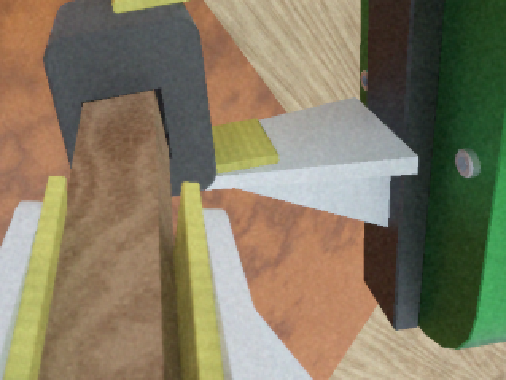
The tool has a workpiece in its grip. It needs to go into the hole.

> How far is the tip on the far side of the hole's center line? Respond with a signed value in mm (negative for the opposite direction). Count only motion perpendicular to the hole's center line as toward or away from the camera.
-2
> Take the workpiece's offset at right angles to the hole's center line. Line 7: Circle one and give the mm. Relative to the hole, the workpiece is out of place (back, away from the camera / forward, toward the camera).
Forward, toward the camera, 2 mm
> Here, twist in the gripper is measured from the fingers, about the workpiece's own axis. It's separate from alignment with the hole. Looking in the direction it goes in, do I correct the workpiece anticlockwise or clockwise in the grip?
clockwise
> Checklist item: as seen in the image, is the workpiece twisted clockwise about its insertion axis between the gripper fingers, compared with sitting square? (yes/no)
No
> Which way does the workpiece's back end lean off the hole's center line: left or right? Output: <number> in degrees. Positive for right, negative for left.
-4
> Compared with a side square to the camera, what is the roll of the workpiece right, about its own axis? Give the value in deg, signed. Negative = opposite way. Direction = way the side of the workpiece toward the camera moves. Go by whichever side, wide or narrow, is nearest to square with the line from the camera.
-16
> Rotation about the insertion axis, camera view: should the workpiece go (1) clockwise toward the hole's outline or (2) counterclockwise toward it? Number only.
1
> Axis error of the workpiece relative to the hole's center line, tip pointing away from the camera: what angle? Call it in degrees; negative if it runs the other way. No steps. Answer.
-8
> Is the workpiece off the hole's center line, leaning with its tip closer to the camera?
Yes
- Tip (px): (126, 126)
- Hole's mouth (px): (127, 131)
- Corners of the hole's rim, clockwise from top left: (80, 102), (161, 88), (172, 158), (96, 171)
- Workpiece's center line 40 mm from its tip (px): (116, 346)
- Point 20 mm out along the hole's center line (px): (133, 197)
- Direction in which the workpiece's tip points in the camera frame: [0.00, -0.56, 0.83]
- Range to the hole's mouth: 9.0 cm
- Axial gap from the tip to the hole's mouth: 2 mm
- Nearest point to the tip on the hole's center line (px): (128, 135)
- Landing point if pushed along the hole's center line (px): (126, 122)
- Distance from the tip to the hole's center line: 2 mm
